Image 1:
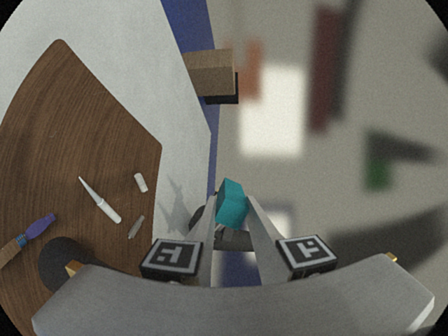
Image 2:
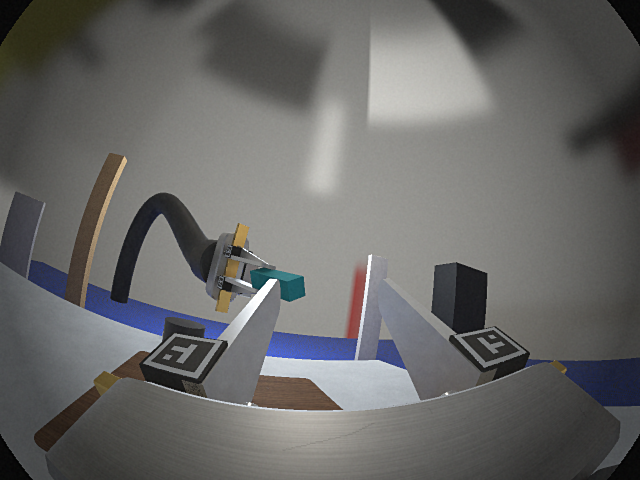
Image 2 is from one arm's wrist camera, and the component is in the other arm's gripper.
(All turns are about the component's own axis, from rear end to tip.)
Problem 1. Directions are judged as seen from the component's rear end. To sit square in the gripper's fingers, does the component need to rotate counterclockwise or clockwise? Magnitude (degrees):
25 degrees counterclockwise

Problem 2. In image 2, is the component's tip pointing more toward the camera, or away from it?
Toward
